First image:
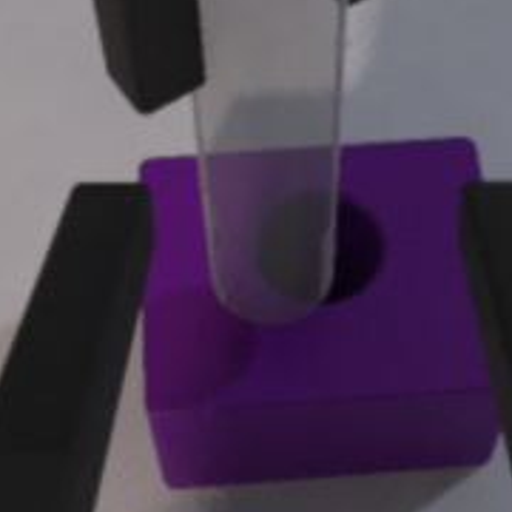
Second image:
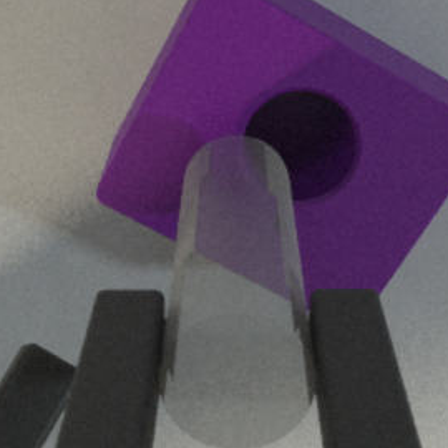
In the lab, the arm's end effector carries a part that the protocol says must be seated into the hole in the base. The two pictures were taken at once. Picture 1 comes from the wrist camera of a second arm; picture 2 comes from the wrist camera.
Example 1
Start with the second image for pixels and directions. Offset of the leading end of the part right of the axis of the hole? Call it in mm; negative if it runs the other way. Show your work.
Tip at [236, 184], hole at [299, 148]
Gap along the axis ≈ 11.0 mm
Pushed straight in, it lands at [236, 169]
Its miss has a component of 64.6 px left
Scale that way ≈ 4.2 px/mm
Offset = 64.6 / 4.2 = 15.4 mm
Answer: -15.4
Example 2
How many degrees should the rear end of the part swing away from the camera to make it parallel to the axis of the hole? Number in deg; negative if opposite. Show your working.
If it were straight, the part would be seen about 19° from end-on
It's seen about 19° from end-on
Its rear end leans 19 - 19 = 0°
Answer: 0
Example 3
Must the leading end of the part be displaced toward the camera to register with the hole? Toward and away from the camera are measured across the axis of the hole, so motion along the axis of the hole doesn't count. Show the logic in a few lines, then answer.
The second image: tip at [236, 184], hole at [299, 148]
The first image: tip at [271, 272], hole at [317, 245]
Let g be the gap along the axis, d the offset away from the second image's camera, and s the offset to the right in the second image
s ≈ -15.4 mm
In the second image it looks 5.5 mm out along the axis: 0.3 g + 0.95 d + 0.09 s = 5.5
In the first image it looks -5.7 mm out along the axis: 0.51 g - 0.64 d + 0.58 s = -5.7
Solving: g = 11.1 mm, d = 3.8 mm
Answer: yes
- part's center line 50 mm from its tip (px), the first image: [267, 124]
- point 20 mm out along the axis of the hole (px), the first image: [318, 193]
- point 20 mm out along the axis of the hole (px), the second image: [304, 175]
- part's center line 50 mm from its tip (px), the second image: [236, 272]
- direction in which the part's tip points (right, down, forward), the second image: [0.01, -0.45, 0.89]
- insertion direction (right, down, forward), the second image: [0.01, -0.45, 0.89]
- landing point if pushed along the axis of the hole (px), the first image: [272, 298]
